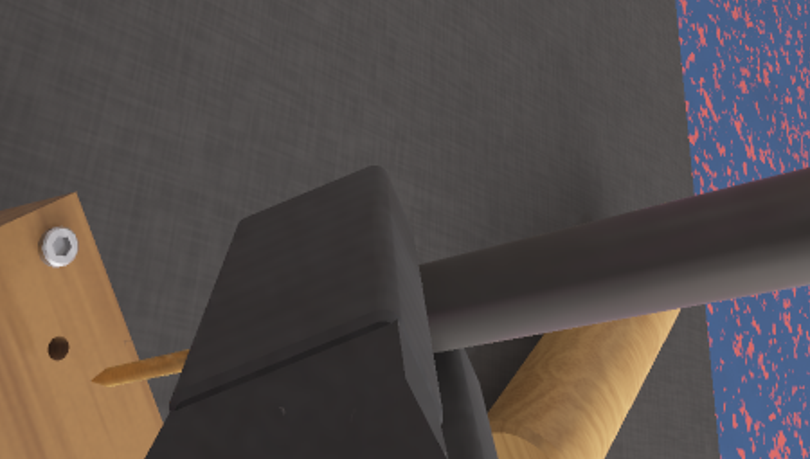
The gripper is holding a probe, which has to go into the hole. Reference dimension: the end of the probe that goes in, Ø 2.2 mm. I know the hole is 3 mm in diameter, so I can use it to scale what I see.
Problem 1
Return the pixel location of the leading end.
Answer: [92, 380]
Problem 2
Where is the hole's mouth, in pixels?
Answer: [58, 348]
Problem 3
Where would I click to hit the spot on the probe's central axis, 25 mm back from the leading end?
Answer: [238, 349]
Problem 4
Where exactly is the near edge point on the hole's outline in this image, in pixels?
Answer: [47, 348]
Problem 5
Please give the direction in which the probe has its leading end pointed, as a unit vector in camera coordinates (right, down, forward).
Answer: [-0.77, 0.35, 0.54]
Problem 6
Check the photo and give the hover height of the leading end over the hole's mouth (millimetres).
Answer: 8.8
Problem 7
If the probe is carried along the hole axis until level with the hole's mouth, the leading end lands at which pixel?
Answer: [54, 380]
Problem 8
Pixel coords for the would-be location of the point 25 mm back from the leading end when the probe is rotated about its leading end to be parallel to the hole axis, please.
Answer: [227, 380]
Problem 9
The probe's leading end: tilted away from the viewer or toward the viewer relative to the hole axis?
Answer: toward
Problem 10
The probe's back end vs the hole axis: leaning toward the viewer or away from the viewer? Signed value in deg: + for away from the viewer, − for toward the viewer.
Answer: 3
